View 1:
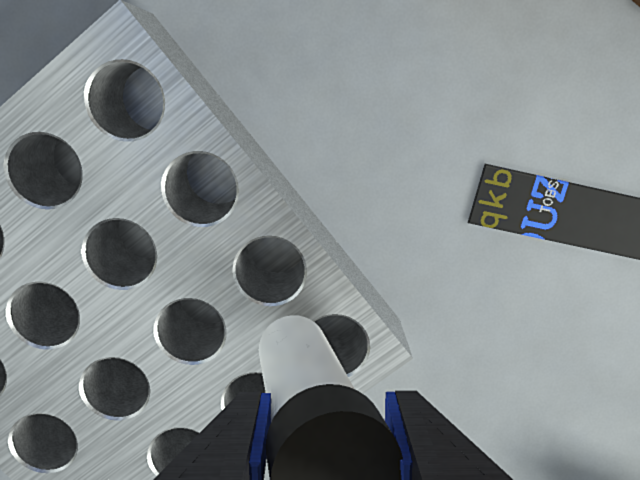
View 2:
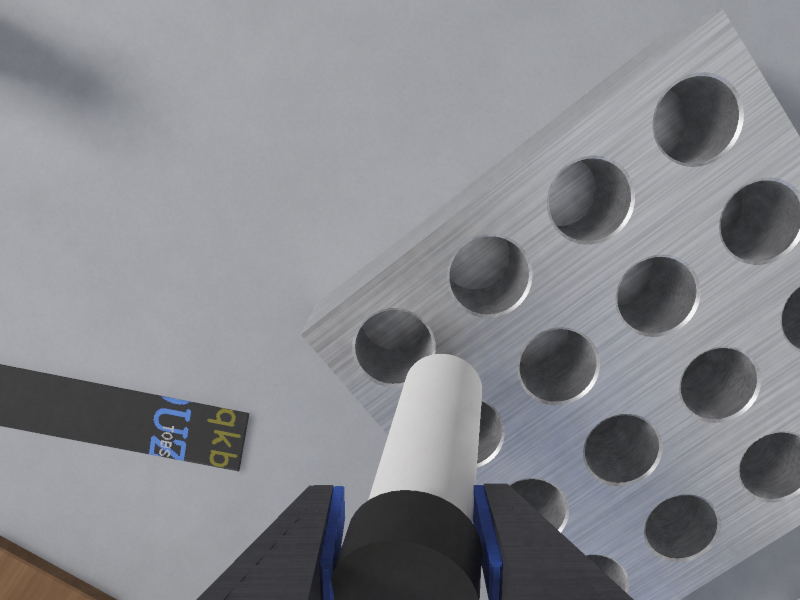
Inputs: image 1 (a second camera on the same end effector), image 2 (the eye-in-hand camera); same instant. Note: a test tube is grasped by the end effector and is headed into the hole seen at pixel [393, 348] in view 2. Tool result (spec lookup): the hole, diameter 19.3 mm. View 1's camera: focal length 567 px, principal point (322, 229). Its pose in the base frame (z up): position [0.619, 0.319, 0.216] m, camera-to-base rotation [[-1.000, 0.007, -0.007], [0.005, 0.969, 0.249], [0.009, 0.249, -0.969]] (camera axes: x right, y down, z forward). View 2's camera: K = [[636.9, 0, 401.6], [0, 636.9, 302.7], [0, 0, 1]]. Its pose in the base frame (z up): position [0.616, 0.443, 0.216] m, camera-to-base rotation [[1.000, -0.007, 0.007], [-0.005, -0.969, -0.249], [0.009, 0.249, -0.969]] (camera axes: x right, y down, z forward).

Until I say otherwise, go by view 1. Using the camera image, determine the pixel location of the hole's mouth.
(334, 347)
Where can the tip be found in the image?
(292, 347)
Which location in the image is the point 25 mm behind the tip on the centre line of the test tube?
(305, 383)
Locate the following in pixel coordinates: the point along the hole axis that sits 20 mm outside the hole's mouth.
(336, 382)
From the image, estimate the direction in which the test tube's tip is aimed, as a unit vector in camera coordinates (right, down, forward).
[-0.17, -0.12, 0.98]
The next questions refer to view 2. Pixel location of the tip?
(443, 386)
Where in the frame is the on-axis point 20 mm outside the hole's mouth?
(393, 377)
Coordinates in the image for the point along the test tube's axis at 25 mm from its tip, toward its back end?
(431, 448)
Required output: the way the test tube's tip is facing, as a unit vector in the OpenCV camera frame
[0.15, -0.36, 0.92]
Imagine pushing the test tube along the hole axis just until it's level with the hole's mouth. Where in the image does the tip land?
(440, 369)
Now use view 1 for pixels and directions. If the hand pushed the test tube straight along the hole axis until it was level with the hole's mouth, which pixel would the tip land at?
(293, 329)
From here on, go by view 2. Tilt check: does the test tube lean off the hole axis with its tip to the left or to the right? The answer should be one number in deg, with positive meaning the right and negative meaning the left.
10
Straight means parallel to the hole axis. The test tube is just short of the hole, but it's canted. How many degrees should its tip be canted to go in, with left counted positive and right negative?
+10°
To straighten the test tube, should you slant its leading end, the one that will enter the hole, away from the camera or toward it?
away
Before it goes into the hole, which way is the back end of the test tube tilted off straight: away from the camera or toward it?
The back end is tilted 6° away from the camera.
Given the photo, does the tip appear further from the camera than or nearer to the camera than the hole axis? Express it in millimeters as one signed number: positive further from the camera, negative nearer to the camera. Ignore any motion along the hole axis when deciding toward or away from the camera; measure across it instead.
6.8
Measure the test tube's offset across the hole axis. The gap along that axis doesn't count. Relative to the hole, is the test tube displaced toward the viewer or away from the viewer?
Away from the viewer
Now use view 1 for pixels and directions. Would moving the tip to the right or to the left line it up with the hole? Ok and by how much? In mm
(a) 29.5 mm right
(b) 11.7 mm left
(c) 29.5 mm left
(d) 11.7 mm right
d
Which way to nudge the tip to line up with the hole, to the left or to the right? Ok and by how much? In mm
11.7 mm right
